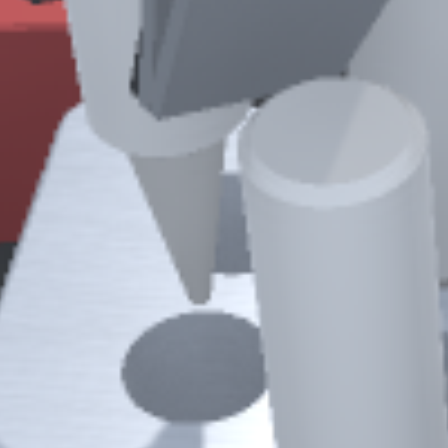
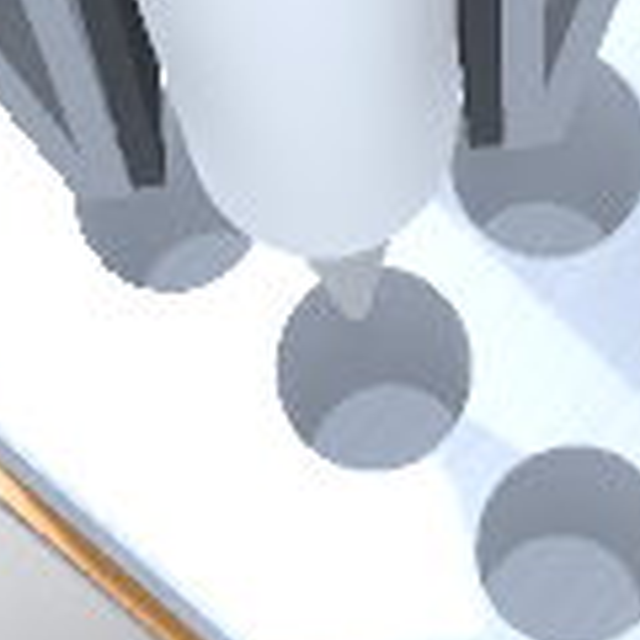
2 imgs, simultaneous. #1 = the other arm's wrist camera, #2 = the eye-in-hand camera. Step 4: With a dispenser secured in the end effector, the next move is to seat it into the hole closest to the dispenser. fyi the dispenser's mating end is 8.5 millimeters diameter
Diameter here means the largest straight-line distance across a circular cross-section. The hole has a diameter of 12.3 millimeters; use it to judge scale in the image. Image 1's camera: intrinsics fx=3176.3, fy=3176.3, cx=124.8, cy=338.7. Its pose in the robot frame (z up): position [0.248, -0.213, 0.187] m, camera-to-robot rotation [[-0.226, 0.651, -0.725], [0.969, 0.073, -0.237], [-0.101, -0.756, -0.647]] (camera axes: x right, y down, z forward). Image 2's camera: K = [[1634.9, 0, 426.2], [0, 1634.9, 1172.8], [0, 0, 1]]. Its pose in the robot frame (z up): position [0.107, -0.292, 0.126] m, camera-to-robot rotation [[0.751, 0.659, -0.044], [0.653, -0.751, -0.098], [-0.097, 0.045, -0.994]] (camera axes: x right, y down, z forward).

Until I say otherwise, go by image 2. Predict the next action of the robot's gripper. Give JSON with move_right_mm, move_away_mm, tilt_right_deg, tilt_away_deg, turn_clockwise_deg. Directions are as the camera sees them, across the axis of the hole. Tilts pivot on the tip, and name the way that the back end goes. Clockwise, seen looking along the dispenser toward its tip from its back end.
{"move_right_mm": 0.3, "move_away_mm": -1.3, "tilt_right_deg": 0, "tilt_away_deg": 0, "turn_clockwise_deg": 0}

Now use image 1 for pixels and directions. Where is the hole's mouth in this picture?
[199, 366]

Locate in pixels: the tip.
[200, 297]

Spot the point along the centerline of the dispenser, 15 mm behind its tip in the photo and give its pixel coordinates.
[177, 154]

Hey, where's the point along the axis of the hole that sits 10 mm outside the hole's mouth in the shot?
[185, 275]

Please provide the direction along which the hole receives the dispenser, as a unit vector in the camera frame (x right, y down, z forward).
[0.12, 0.70, 0.71]

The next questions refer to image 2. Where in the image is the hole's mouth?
[373, 369]

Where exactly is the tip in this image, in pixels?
[356, 304]

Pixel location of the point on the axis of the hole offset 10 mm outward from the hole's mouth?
[361, 299]

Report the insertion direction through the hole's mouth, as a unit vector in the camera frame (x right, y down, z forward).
[0.03, -0.10, 0.99]

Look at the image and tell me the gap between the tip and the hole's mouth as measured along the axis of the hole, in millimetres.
6.5 mm

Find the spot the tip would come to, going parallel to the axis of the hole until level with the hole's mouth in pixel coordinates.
[364, 349]

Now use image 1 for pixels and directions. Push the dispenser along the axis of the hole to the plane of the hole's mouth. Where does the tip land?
[208, 356]
